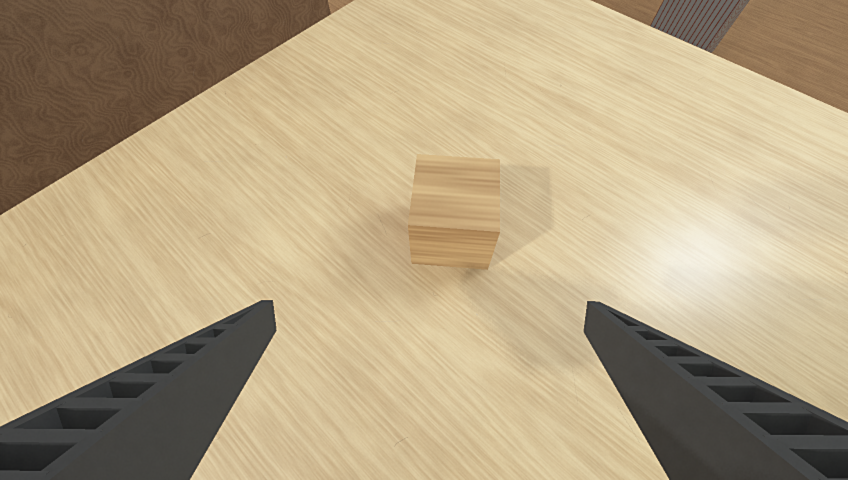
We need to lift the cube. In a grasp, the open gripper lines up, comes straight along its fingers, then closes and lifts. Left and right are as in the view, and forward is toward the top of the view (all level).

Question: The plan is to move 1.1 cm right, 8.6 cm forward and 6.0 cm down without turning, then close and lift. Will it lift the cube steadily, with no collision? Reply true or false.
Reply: true
